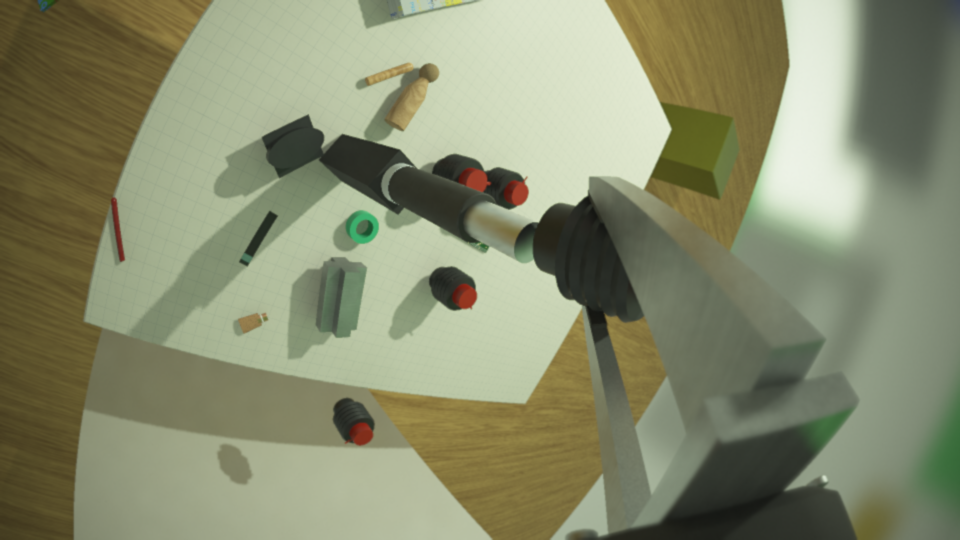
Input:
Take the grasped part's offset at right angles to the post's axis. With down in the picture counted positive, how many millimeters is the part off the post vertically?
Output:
-6.4 mm

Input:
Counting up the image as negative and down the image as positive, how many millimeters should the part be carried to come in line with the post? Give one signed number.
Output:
+6.4 mm

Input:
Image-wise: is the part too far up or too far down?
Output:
Too far up

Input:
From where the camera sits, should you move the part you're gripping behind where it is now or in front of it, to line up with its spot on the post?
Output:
In front

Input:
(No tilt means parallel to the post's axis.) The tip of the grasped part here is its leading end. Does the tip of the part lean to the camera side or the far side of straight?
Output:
It leans to the camera side, by 2°.

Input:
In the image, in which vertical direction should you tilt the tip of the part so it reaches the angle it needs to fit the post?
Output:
Up

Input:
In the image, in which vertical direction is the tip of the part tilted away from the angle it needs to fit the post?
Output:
Down
